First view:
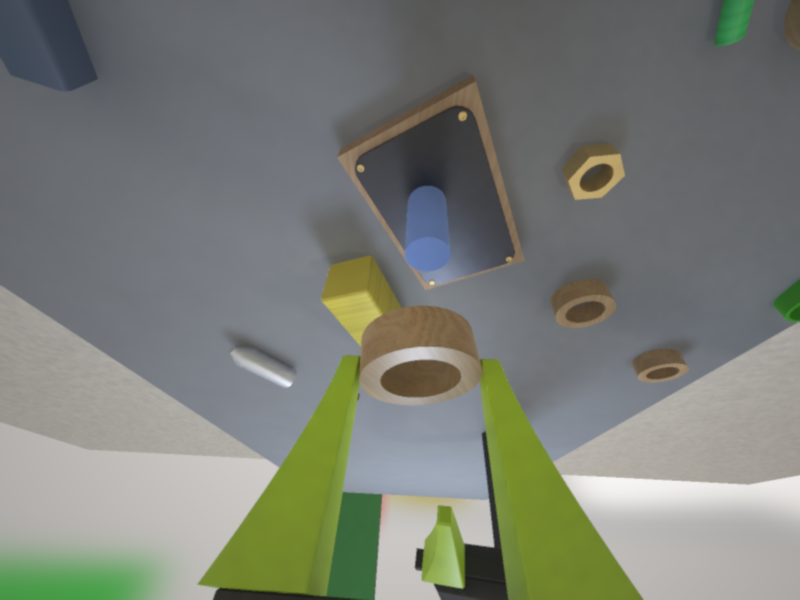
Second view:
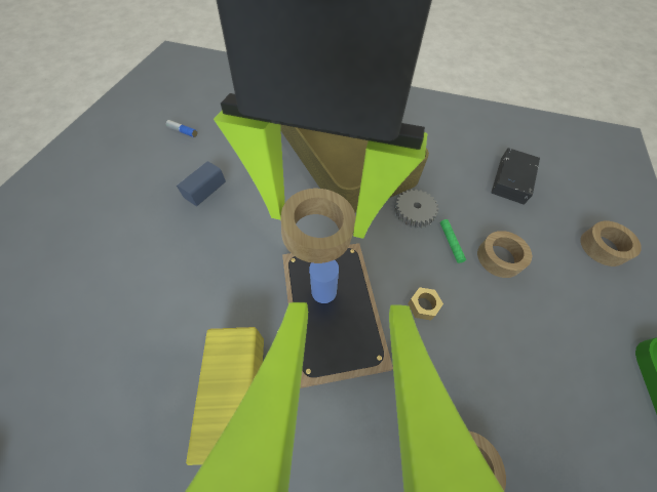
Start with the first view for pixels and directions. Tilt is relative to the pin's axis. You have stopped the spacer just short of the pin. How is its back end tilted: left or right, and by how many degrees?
Right, 5°

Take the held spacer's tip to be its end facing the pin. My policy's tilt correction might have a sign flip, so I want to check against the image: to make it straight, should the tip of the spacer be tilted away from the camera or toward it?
The tip should be tilted toward the camera.

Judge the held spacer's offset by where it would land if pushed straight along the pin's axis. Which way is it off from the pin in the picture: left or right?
Left

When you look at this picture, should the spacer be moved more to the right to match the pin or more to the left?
right
